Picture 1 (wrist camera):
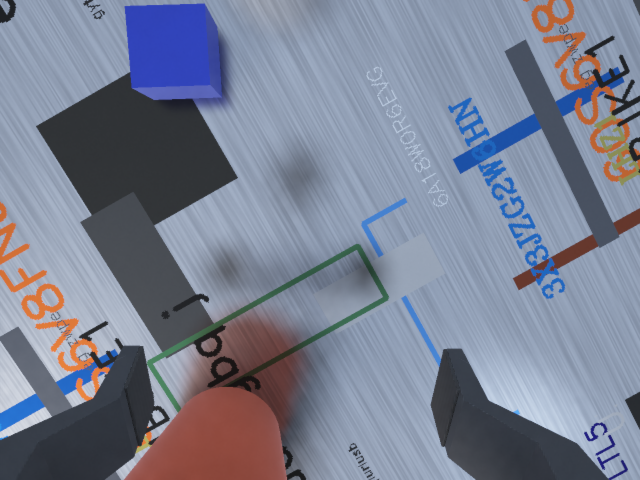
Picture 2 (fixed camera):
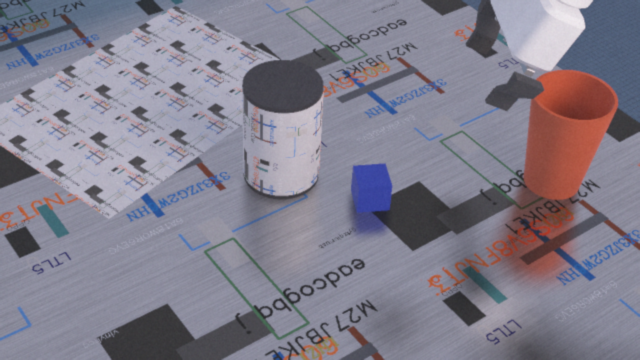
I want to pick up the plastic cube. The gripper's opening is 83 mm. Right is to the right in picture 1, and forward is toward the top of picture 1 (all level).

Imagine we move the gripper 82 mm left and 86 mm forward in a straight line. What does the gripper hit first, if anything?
Nothing
